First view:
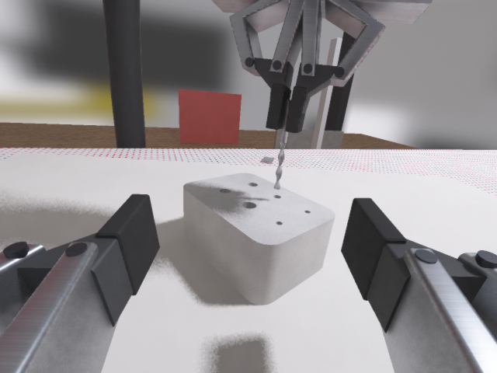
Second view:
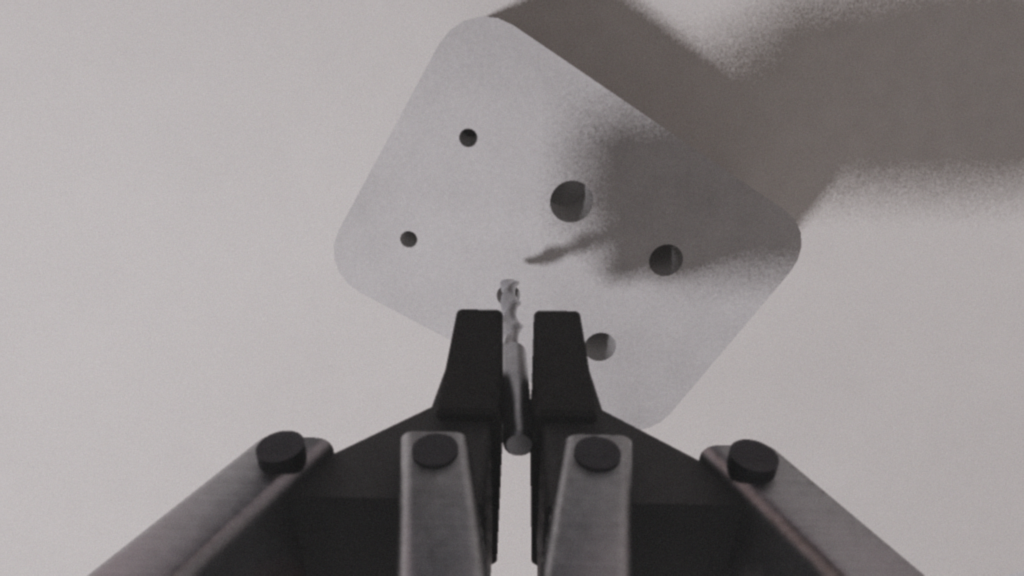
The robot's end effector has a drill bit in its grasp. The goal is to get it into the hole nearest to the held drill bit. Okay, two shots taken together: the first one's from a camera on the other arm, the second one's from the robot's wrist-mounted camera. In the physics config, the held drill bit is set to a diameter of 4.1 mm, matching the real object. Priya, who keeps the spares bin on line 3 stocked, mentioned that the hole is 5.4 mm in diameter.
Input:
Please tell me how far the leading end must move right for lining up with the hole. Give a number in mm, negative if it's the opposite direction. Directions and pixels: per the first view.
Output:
1.1
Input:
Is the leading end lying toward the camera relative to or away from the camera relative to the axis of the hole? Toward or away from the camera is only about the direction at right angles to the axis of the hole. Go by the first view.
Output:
Toward
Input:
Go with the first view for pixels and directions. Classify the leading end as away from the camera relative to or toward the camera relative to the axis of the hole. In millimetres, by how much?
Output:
Toward, 6.3 mm
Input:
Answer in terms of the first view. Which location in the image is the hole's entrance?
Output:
(277, 196)
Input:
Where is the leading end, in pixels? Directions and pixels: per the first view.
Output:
(276, 188)
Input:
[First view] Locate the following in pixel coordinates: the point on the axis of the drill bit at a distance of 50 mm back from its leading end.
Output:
(288, 108)
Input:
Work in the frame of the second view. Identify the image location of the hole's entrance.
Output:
(508, 295)
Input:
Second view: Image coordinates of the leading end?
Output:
(509, 282)
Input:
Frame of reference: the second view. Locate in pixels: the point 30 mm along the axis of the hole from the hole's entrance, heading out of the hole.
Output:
(511, 361)
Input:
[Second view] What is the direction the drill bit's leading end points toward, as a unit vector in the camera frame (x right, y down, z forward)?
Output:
[-0.02, -0.39, 0.92]
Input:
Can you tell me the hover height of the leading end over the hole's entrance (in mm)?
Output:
8.2 mm
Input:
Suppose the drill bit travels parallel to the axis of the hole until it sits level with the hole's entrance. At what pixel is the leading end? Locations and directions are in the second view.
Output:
(509, 268)
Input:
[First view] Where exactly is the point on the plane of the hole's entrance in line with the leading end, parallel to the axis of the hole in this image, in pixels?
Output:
(275, 200)
